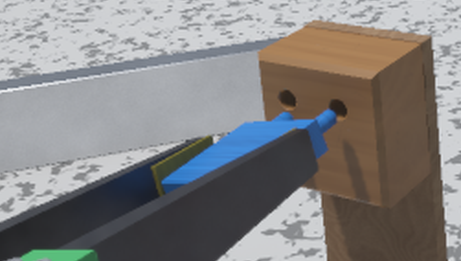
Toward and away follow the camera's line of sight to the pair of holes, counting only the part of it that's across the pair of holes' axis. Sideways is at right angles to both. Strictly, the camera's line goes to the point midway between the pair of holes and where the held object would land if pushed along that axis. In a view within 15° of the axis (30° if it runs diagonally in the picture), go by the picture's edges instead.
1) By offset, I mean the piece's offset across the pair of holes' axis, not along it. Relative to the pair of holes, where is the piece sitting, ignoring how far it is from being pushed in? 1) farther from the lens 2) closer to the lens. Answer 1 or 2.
1

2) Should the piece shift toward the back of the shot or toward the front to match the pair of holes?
Toward the front

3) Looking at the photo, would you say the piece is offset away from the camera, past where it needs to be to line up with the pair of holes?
Yes

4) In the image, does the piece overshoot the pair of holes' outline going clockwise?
No.

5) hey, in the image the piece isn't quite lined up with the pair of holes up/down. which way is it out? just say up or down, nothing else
down

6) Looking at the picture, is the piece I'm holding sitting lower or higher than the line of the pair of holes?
lower

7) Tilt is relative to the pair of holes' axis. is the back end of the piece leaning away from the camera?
yes
